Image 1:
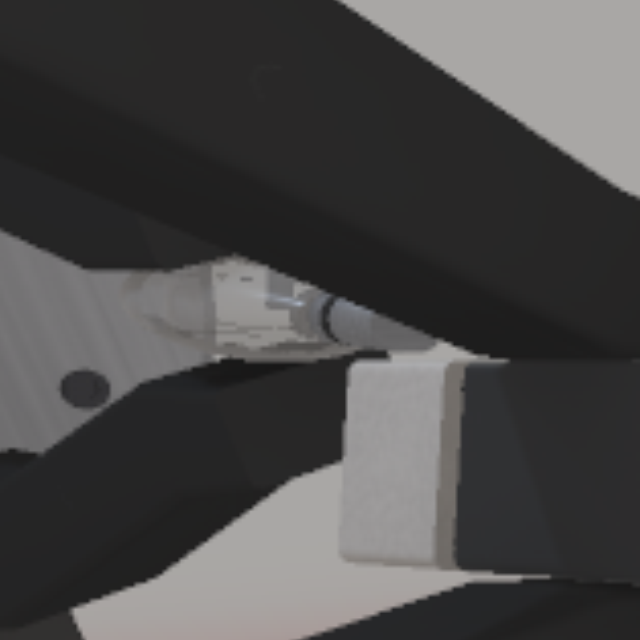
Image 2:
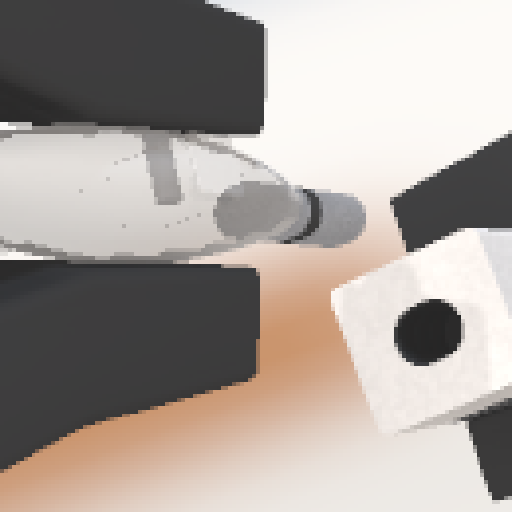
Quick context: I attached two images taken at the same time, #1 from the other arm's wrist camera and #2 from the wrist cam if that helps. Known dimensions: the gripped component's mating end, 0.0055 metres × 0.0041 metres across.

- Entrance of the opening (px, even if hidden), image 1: (449, 468)
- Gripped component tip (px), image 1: (407, 325)
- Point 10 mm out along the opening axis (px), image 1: (361, 465)
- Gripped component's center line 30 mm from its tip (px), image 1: (217, 301)
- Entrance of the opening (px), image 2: (428, 332)
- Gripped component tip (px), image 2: (341, 221)
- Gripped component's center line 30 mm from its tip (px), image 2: (51, 188)
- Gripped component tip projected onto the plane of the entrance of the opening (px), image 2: (380, 223)
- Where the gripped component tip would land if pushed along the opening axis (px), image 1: (465, 324)
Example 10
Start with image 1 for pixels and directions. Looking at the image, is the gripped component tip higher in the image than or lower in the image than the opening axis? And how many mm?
Higher, 10.5 mm
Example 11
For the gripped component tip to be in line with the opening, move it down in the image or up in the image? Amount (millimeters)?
Down, 10.5 mm
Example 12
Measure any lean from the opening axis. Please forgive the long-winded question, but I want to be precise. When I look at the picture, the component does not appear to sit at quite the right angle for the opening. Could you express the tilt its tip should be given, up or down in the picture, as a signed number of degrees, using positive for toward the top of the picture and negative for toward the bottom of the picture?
+5°
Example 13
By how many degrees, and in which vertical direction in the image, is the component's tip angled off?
5° down
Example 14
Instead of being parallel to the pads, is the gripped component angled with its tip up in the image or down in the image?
Down
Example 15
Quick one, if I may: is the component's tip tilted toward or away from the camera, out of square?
Toward
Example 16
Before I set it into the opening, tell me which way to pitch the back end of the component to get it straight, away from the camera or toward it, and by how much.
Toward the camera by 7°
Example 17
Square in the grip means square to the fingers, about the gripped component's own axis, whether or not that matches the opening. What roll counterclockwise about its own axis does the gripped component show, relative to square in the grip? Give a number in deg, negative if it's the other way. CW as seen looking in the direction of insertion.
20
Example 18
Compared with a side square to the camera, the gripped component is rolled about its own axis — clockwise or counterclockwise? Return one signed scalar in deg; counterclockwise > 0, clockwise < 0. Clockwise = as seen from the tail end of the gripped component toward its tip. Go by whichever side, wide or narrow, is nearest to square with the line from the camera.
-4
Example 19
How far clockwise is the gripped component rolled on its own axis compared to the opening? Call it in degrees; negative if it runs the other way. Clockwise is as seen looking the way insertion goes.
5
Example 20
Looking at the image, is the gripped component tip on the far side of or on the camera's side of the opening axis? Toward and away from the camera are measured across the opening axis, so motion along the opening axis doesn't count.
Far side
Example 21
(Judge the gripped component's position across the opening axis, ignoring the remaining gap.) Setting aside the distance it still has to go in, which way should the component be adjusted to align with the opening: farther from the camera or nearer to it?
Nearer
